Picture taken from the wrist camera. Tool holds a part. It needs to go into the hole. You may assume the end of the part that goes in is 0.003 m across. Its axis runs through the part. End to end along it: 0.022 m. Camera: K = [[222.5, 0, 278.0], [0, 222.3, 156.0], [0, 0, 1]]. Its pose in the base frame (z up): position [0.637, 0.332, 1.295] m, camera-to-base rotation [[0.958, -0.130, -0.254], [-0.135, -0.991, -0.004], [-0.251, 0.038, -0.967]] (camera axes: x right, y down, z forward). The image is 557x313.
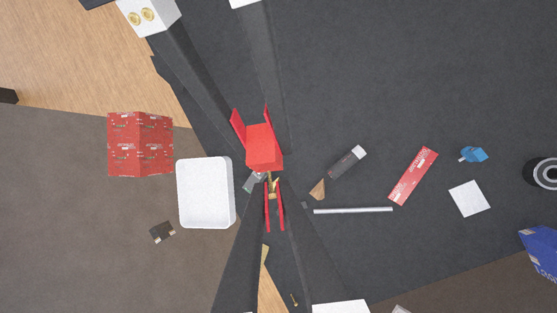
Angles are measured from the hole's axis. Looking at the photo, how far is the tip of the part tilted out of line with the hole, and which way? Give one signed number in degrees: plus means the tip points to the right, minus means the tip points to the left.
-7°

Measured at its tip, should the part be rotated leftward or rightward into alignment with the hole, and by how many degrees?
Rightward, 7°

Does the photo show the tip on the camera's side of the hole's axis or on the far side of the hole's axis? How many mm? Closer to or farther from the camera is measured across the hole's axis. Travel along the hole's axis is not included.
Unclear from this view: somewhere between 13.0 mm to the camera's side and 1.0 mm to the camera's side. I'd look again from closer, or from another side.

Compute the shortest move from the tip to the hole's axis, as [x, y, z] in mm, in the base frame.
[-8.1, -1.8, -4.5]

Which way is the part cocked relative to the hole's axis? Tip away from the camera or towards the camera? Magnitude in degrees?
Unclear from this view: probably between 22° towards and 9° away. I'd look again from closer, or from another side.

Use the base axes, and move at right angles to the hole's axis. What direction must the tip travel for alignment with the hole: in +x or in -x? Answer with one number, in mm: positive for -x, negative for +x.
8.1
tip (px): (268, 171)
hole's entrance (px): (261, 170)
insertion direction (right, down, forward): [-0.03, -0.94, 0.35]
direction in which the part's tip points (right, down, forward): [-0.16, -0.92, 0.37]
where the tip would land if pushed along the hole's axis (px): (268, 167)
